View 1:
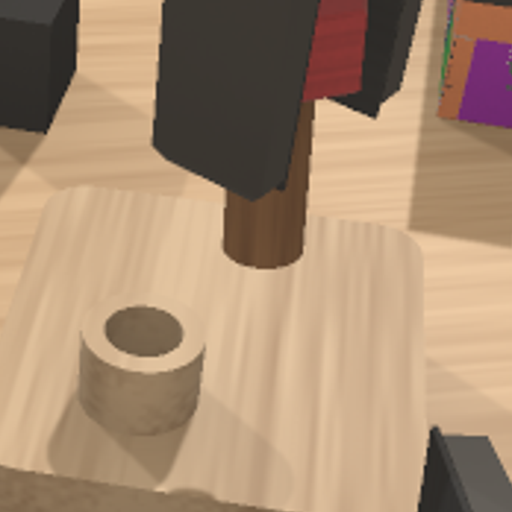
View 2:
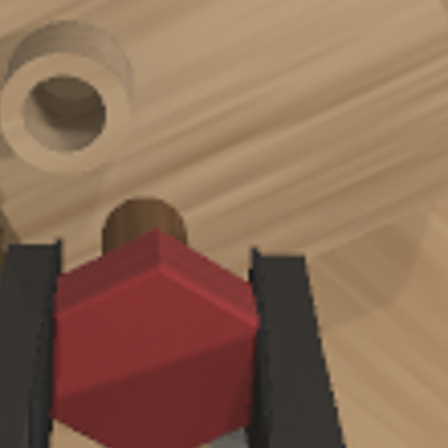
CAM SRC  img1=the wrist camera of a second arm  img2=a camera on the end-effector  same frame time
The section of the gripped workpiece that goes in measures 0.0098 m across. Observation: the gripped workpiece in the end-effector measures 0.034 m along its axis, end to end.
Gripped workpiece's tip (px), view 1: [262, 248]
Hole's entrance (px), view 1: [144, 331]
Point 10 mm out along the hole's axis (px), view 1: [149, 268]
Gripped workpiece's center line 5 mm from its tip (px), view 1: [265, 212]
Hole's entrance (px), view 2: [64, 114]
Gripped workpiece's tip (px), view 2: [144, 236]
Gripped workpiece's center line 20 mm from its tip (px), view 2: [149, 311]
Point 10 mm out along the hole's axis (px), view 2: [58, 150]
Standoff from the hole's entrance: 1.2 cm
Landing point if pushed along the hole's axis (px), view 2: [146, 188]
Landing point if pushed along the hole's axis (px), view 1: [250, 324]
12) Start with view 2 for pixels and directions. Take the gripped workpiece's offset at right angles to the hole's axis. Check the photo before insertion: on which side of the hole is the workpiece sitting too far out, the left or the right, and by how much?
The right, 11 mm
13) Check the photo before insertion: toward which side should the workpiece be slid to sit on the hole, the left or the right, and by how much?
The left, 11 mm
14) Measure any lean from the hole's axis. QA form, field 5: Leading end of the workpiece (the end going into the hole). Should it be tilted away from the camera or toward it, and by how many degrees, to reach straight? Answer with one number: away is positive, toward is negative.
-6.3°
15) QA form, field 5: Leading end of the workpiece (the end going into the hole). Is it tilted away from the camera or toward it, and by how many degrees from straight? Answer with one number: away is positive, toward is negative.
6.3°
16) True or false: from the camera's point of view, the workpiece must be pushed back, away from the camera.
False
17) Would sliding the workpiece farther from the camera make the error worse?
Yes
